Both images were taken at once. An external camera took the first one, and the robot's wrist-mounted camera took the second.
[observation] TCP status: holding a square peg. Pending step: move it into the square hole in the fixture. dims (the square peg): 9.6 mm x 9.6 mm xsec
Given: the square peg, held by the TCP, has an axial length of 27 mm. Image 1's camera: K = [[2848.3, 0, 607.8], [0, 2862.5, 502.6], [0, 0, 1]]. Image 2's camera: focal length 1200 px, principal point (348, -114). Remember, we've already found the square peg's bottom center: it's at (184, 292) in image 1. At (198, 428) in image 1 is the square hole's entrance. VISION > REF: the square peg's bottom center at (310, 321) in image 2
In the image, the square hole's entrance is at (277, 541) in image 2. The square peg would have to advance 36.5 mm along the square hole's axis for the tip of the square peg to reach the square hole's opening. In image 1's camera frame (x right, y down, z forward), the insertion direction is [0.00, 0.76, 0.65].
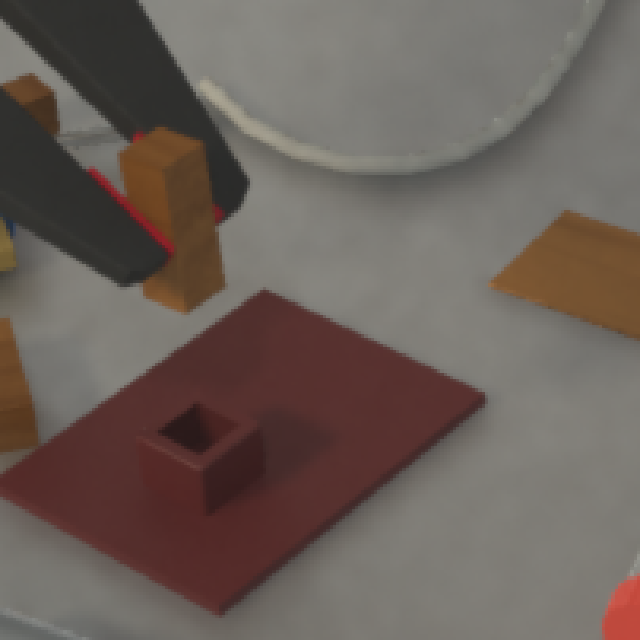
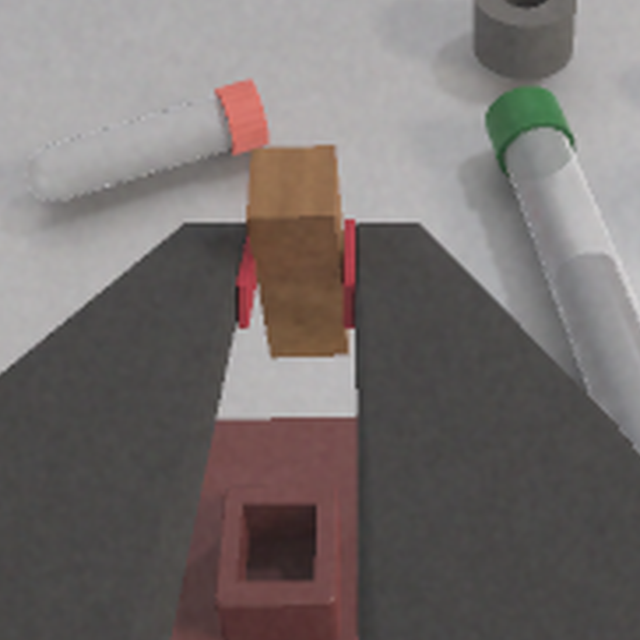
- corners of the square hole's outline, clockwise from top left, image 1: (155, 432), (196, 402), (240, 424), (199, 455)
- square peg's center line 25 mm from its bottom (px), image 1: (162, 159)
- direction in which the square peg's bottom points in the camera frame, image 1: [0.05, 0.79, 0.61]
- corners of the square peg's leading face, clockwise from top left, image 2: (274, 288), (349, 286), (349, 355), (270, 358)
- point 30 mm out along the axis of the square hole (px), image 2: (257, 411)
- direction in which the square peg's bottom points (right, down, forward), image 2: [0.06, 0.79, 0.61]
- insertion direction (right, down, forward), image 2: [0.05, 0.83, 0.56]
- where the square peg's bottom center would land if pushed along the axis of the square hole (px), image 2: (328, 484)
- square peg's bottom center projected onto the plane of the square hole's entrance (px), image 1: (205, 465)

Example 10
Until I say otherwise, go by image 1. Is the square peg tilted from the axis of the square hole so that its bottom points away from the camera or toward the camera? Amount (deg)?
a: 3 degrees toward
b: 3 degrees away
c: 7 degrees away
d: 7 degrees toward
a

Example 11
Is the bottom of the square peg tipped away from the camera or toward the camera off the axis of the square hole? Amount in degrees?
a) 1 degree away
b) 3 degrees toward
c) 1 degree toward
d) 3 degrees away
b

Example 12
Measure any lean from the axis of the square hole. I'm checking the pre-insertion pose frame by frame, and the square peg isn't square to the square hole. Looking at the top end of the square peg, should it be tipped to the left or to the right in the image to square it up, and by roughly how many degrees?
To the right, about 2°

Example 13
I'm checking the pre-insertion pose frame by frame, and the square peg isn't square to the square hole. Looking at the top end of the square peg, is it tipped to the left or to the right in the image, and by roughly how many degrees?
To the left, about 2°

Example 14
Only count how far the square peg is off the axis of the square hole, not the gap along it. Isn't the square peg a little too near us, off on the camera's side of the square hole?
Yes

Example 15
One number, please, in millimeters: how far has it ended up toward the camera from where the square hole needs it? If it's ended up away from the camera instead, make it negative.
+10 mm

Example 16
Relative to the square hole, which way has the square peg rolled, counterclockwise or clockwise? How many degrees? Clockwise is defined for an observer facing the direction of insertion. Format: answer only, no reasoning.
0 degrees

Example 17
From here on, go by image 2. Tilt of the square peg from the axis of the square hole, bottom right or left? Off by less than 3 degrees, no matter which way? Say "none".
none

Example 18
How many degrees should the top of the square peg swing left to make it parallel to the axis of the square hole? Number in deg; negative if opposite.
-1

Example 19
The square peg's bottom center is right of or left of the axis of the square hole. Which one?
right

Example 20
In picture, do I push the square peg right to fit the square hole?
No

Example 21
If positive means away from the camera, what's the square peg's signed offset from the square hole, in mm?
+7 mm

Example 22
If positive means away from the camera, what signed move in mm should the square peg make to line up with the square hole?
-7 mm
